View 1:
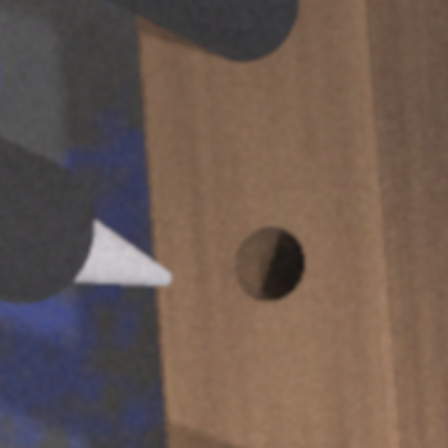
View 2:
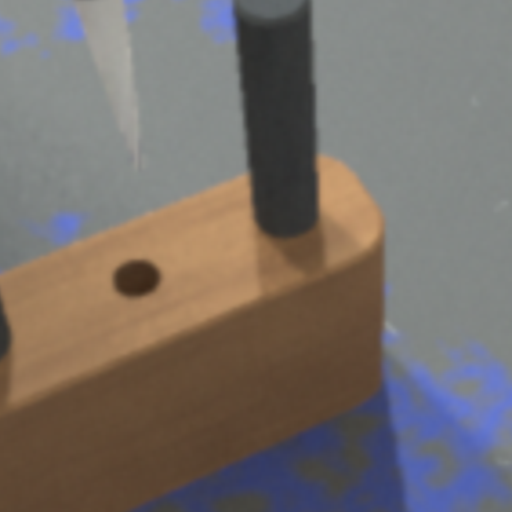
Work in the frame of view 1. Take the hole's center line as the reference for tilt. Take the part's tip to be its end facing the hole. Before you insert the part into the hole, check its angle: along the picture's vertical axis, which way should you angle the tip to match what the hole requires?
Up
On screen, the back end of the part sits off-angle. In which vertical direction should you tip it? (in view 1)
Down
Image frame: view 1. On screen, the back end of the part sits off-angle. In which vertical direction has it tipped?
Up
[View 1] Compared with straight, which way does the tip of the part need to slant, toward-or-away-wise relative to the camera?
Toward the camera
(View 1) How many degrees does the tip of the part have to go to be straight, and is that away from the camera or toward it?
6°, toward the camera
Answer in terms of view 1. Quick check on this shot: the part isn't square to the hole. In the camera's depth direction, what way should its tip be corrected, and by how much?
Toward the camera, 6°
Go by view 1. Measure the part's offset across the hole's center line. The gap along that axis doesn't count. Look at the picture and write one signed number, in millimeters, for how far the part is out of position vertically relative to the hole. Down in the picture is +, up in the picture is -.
+4.2 mm
